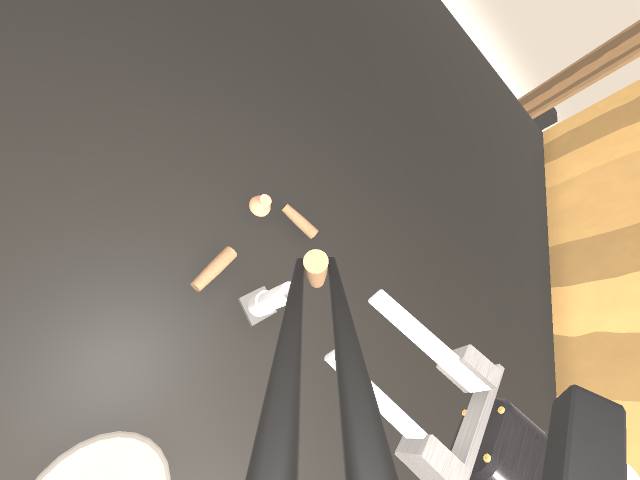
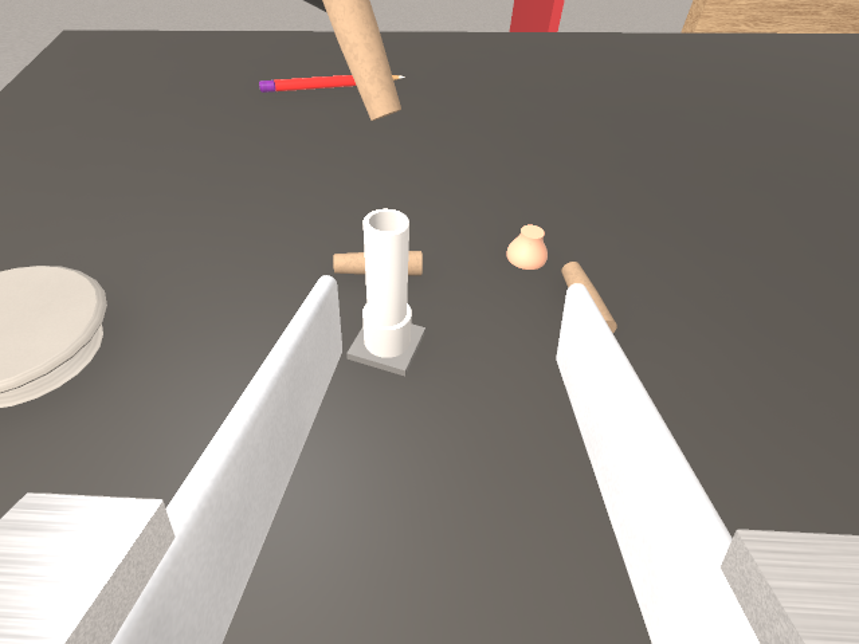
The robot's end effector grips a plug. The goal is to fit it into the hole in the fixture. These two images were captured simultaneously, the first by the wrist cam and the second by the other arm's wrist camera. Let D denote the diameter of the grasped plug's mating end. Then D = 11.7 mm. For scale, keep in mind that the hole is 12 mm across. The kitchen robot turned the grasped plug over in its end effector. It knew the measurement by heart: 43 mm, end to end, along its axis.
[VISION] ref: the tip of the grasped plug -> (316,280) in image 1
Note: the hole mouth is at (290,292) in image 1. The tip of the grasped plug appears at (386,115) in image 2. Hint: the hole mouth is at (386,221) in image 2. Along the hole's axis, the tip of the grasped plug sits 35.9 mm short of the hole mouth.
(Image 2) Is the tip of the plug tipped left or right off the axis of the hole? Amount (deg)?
right, 21 degrees
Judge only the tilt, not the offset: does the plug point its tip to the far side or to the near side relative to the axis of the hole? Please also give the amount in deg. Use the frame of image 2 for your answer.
near side, 26 degrees
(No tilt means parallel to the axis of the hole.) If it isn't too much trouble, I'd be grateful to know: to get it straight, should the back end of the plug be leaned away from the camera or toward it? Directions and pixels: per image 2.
Toward
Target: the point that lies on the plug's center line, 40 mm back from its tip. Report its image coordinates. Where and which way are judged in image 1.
(315,262)
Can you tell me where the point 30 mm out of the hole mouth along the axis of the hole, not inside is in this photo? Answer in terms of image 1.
(312,283)
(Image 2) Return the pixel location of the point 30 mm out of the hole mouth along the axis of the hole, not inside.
(385,135)
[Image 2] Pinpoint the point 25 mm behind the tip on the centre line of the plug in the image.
(353,20)
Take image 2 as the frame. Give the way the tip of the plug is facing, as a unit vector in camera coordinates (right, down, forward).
[0.33, 0.88, 0.35]
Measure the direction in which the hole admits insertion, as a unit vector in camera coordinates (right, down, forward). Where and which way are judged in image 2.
[-0.06, 0.70, 0.72]
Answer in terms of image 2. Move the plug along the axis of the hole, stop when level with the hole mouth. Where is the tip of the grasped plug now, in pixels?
(387,220)
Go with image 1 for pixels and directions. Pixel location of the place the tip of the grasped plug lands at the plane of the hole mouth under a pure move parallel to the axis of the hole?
(290,291)
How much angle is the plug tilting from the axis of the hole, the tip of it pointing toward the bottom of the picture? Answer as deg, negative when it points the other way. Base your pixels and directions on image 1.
12
